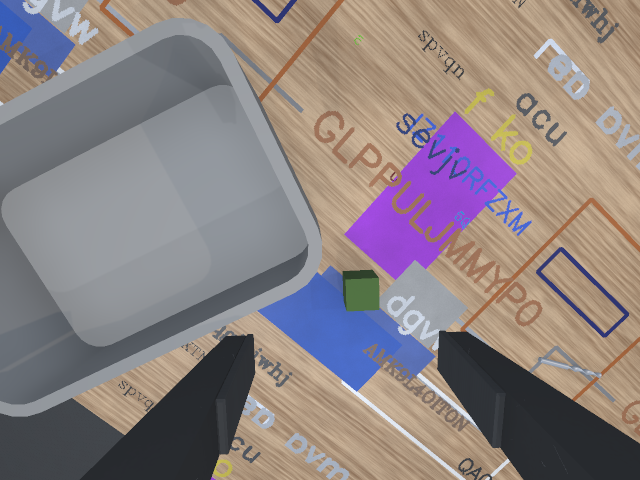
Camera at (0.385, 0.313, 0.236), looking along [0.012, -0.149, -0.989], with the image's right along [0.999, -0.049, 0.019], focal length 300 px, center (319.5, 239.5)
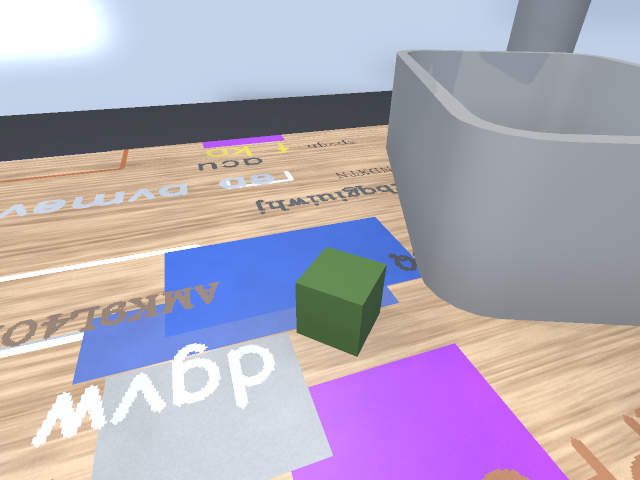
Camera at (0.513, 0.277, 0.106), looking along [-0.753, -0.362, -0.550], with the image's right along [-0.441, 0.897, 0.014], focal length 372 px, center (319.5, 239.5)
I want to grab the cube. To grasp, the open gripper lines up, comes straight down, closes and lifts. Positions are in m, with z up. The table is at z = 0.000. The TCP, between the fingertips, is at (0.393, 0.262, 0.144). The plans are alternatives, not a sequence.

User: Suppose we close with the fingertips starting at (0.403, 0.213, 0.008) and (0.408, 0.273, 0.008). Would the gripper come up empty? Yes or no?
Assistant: No

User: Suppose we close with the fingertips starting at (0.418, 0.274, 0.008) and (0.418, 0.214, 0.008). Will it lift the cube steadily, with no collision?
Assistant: Yes.

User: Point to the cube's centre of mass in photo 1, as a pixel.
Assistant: (360, 289)

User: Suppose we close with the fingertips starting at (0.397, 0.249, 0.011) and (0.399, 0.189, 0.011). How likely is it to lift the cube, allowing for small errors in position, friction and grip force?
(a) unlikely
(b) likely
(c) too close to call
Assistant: a

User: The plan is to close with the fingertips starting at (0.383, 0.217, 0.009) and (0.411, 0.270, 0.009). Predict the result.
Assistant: A finger catches its edge, and pushes it aside.
